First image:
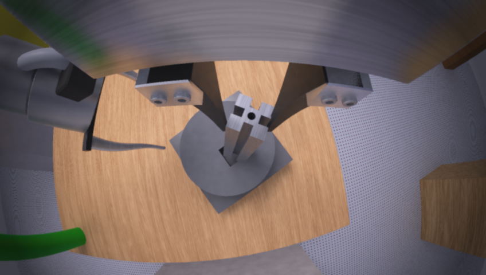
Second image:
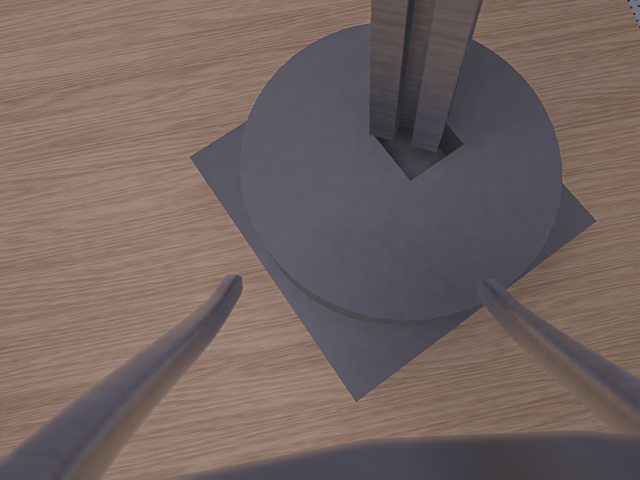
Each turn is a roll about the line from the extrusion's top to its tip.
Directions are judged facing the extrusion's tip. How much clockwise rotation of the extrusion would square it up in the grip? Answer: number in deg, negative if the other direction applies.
20
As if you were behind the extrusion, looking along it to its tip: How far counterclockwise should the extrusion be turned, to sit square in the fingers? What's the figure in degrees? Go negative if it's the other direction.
20
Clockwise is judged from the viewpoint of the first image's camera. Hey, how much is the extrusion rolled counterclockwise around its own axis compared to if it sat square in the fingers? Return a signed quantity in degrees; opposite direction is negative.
-20
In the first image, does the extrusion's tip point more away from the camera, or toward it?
away
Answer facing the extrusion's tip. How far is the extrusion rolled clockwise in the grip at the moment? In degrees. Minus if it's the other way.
-20
